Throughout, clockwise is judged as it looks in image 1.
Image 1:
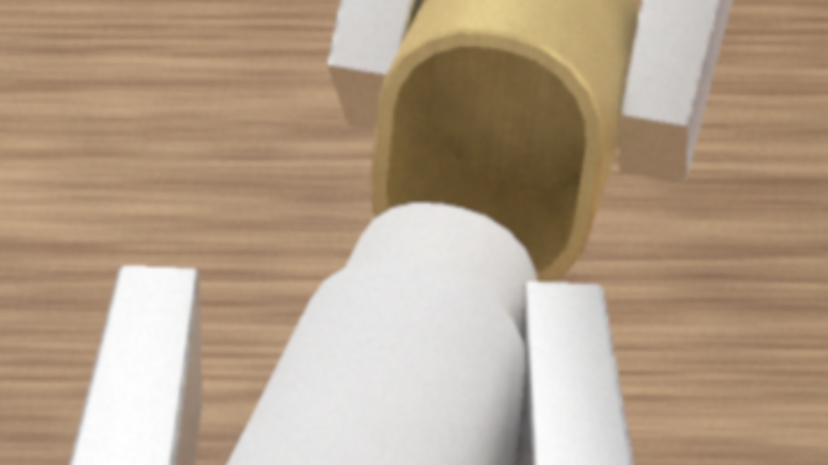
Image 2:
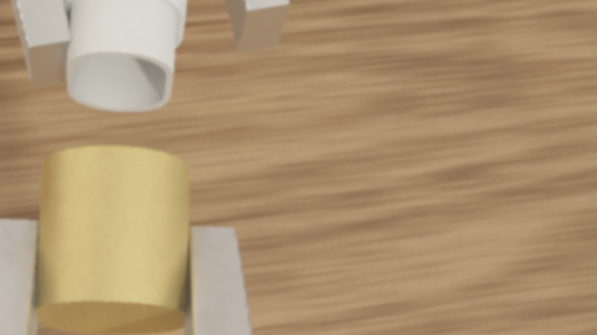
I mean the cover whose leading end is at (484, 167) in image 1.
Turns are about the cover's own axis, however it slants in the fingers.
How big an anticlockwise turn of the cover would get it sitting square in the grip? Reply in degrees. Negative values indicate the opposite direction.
2

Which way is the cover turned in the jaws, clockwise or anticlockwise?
clockwise
